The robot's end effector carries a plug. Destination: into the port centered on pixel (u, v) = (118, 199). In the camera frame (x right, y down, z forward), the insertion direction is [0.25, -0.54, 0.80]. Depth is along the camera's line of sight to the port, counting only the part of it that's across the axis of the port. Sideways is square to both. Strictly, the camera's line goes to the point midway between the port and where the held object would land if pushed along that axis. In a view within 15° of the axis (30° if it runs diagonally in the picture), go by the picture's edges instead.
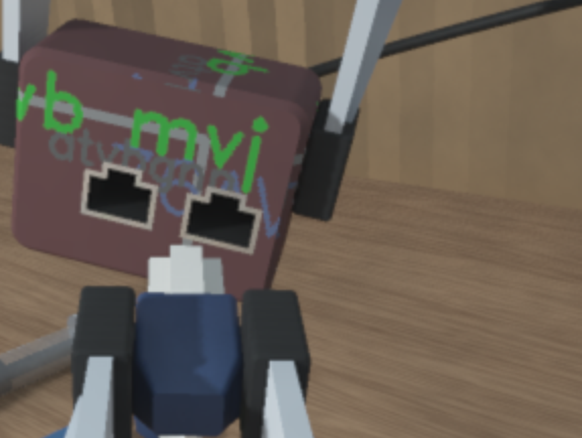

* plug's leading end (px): (184, 275)
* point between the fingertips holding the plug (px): (186, 337)
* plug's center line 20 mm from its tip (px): (186, 341)
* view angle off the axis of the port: 28°
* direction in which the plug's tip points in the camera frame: [0.02, -0.58, 0.81]
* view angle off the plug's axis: 29°
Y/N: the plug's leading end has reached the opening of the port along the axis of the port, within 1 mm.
no
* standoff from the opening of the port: 22.4 mm
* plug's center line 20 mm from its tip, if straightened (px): (154, 336)
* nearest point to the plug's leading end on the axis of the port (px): (81, 252)
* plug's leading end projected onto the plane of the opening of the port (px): (211, 219)
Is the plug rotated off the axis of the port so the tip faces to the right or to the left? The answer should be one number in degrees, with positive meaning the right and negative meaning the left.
-13
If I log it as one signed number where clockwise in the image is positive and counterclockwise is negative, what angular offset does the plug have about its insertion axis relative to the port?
-7°
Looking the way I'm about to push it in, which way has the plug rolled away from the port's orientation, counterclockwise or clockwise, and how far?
Counterclockwise, 7°.
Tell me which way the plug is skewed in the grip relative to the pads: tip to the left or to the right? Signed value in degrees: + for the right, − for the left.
0
